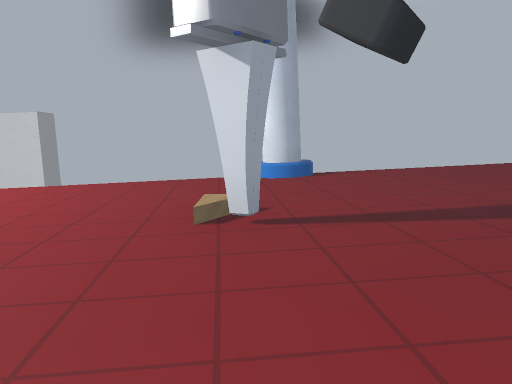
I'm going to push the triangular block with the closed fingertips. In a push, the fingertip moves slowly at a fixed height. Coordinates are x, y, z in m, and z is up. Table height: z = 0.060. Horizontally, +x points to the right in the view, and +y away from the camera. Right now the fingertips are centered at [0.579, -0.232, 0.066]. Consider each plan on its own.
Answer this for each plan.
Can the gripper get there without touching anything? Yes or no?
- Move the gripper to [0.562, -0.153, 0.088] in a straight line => Yes
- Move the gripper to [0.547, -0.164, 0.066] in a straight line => No
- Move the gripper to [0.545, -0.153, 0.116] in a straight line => Yes
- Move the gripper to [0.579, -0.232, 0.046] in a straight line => No
